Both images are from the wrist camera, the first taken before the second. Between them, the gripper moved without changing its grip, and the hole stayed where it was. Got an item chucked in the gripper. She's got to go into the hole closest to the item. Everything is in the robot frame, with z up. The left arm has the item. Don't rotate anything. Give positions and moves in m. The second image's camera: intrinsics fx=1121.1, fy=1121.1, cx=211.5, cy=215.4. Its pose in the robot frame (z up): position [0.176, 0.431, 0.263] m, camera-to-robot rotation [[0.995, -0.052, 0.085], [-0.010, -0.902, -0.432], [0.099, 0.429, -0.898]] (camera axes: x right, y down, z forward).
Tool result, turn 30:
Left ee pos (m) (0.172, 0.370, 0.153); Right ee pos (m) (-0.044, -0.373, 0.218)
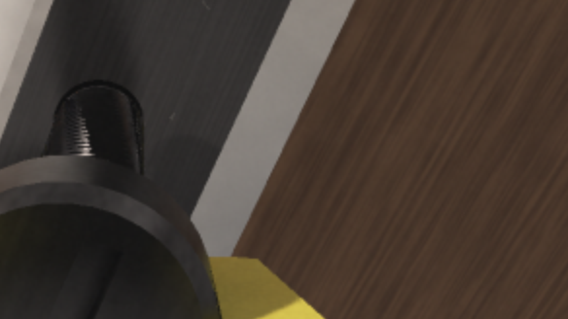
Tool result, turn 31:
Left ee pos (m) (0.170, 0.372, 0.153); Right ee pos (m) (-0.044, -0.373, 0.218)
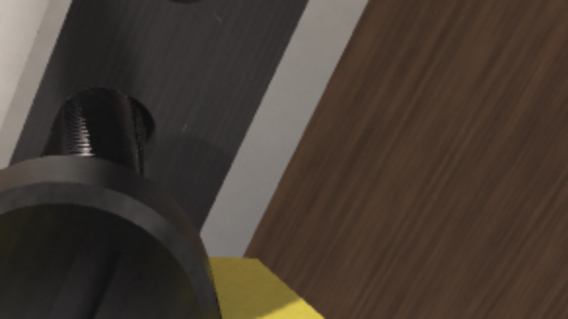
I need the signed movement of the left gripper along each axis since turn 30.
(-0.002, 0.002, 0.000)

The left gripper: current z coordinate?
0.153
